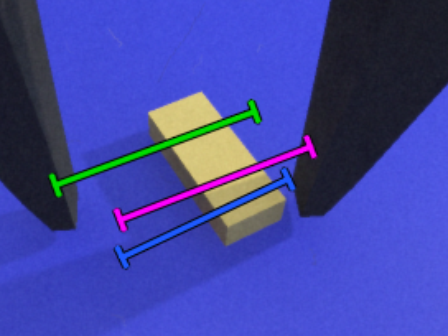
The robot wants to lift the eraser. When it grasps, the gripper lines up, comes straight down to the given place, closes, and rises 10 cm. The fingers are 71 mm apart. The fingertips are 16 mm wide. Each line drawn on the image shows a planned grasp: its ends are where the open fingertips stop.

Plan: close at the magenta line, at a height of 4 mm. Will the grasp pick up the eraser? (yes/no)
yes
